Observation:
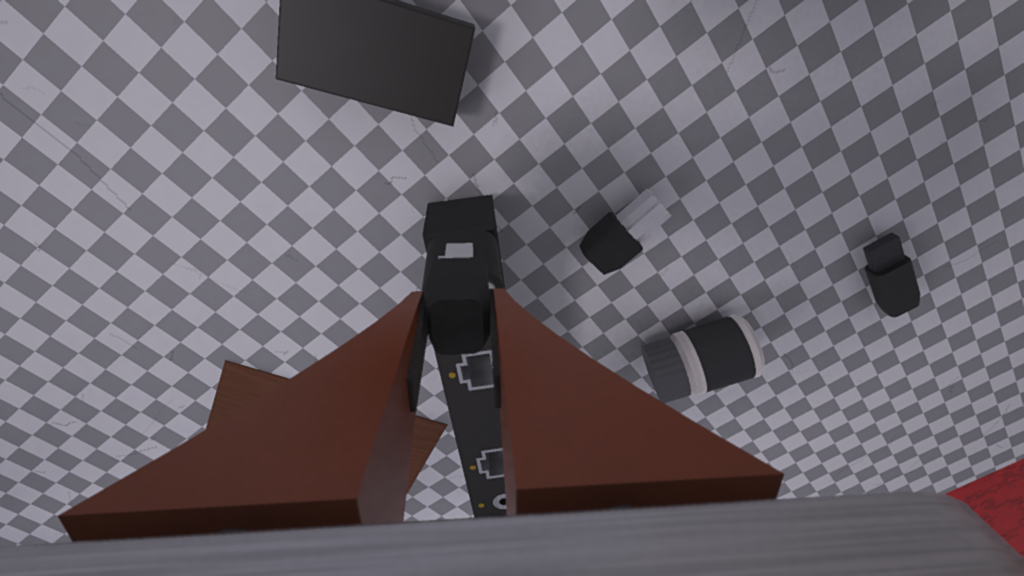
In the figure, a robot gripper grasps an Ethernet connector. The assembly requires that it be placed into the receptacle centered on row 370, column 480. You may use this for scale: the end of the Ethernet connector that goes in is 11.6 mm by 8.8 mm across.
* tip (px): (460, 263)
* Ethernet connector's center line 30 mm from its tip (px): (457, 321)
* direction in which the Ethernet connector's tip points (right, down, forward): [-0.07, -0.44, 0.89]
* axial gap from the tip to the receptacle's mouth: 1.6 mm
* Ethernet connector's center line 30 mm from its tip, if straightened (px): (459, 331)
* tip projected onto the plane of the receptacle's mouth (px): (460, 260)
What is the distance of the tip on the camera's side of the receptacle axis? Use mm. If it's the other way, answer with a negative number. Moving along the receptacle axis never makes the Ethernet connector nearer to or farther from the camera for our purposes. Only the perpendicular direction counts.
37.5
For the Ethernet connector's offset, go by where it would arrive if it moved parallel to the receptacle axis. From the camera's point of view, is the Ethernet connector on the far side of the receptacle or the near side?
The near side
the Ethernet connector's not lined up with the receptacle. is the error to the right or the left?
to the left
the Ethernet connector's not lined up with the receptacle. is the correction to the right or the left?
to the right
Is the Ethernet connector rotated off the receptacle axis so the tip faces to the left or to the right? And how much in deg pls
right, 1 degree
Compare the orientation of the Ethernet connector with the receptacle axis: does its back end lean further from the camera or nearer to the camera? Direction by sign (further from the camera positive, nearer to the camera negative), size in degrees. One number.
-4
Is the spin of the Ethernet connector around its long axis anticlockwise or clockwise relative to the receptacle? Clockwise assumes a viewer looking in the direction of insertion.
clockwise
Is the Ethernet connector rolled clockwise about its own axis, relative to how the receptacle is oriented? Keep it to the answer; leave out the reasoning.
yes
